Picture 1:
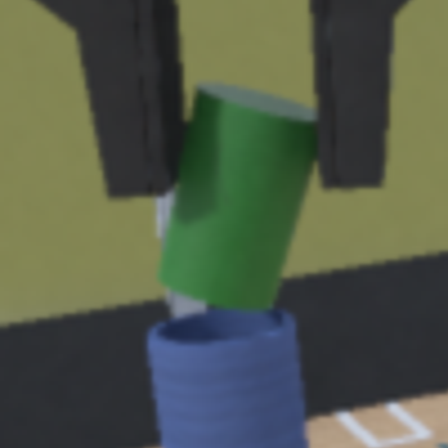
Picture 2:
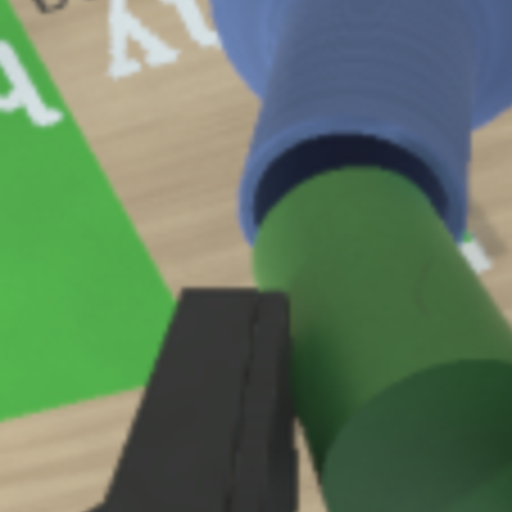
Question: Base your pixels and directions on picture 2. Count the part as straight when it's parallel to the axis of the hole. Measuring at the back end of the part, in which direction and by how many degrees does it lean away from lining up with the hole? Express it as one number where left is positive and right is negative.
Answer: -21°

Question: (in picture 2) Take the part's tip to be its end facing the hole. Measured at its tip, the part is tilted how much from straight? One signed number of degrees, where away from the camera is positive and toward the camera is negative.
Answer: +4°

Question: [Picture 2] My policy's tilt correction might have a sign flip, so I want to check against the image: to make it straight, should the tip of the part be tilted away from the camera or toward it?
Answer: The tip should be tilted toward the camera.
